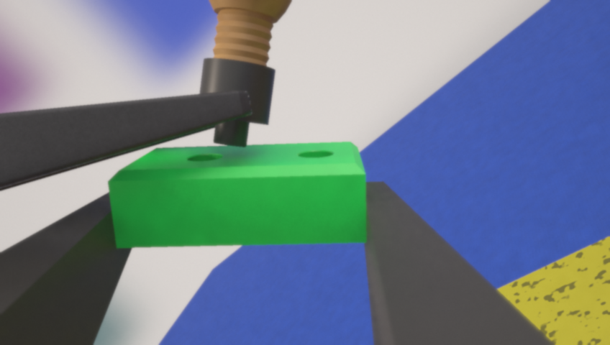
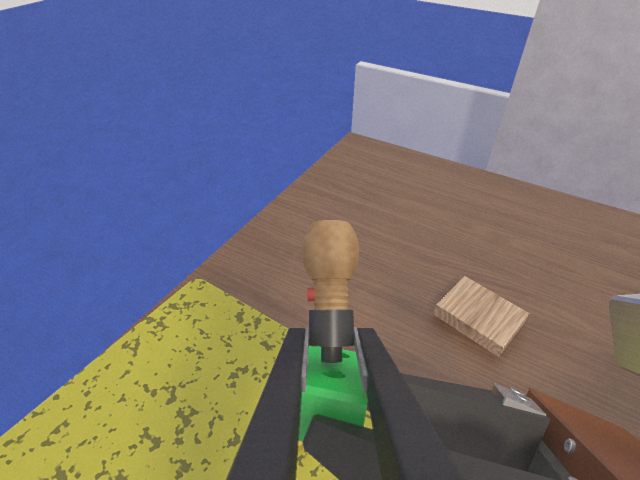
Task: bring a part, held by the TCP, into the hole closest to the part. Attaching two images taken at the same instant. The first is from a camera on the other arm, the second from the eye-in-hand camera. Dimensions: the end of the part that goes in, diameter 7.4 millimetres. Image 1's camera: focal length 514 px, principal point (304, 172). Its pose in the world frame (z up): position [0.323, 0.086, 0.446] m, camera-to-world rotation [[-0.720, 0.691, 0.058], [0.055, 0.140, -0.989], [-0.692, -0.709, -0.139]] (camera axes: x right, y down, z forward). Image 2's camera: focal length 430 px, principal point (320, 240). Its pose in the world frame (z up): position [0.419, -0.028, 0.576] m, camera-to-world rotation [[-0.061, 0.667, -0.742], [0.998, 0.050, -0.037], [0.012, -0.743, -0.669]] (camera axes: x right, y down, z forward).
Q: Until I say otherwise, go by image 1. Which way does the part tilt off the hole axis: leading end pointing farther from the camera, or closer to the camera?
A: closer
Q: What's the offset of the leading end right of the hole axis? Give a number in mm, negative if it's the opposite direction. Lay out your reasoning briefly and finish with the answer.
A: Leading end at (229, 145), hole at (204, 157)
Gap along the axis ≈ 2.2 mm
Pushed straight in, it lands at (230, 155)
Its miss has a component of 25.9 px right
Scale that way ≈ 4.61 px/mm
Offset = 25.9 / 4.61 = 5.6 mm
=> 5.6
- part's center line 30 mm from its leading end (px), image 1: (247, 7)
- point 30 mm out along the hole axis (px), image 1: (191, 14)
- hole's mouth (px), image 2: (333, 373)
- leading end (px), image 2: (331, 361)
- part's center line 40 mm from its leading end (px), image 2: (330, 246)
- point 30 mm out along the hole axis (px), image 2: (347, 284)
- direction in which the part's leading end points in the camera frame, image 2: [0.01, 0.99, -0.17]
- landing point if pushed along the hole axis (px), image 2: (330, 368)
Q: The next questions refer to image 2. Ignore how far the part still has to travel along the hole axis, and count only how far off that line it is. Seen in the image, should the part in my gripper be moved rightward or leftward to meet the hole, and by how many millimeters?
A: Rightward, 1.2 mm
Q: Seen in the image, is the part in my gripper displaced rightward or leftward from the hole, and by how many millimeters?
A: Leftward, 1.2 mm
